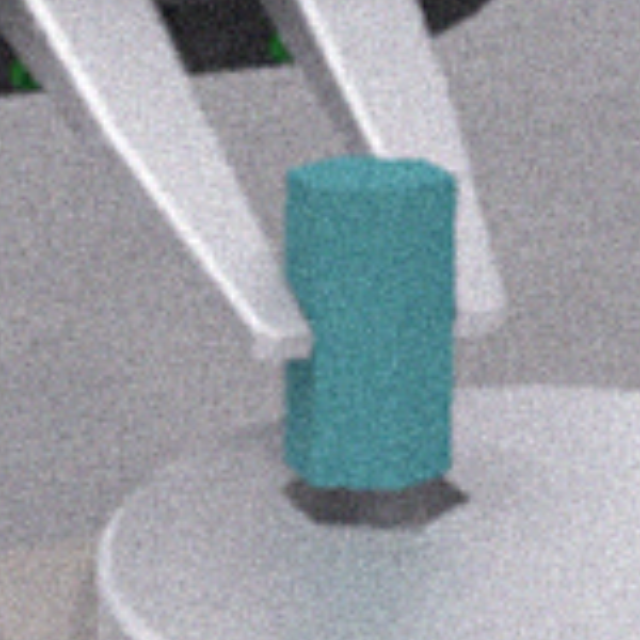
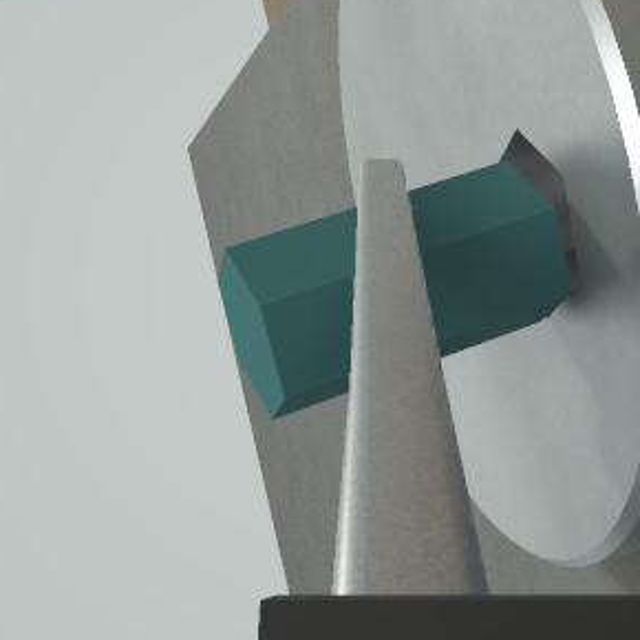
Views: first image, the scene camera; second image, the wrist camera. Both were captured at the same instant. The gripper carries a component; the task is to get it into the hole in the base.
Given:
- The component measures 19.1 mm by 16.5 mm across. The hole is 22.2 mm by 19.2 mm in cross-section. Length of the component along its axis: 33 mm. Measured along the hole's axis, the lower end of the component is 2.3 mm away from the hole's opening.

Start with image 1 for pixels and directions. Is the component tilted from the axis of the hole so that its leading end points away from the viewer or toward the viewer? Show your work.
If it were straight, the component would be seen about 67° from end-on
It's seen about 73° from end-on
Its back end leans 73 - 67 = 6° away from the viewer, so its leading end points toward the viewer
=> Toward

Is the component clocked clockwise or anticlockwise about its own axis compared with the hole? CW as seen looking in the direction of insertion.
Clockwise

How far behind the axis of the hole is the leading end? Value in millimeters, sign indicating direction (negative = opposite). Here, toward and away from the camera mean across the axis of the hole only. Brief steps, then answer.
Image 1: leading end at (367, 466), hole at (373, 493)
Image 2: leading end at (524, 242), hole at (532, 224)
Let g be the gap along the axis, d the offset away from image 1's camera, and s the offset to the right in image 1
s ≈ -0.8 mm
In image 1 it looks 3.0 mm out along the axis: 0.92 g + 0.39 d = 3.0
In image 2 it looks 1.7 mm across the axis (down is positive): 0.9 d + 0.44 s = 1.7
Solving: g = 2.3 mm, d = 2.3 mm
=> +2.3
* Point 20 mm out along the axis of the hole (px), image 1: (378, 324)
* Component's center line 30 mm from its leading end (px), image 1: (370, 201)
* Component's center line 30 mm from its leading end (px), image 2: (276, 326)
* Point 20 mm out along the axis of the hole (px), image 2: (367, 262)
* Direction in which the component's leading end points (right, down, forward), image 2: [0.91, -0.30, 0.29]
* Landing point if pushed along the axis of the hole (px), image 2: (542, 238)
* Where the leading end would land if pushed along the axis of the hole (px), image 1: (366, 485)

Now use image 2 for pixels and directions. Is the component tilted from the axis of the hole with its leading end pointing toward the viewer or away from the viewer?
Away

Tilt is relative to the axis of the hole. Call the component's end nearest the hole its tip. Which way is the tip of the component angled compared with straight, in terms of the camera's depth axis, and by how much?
Away from the camera, 3°
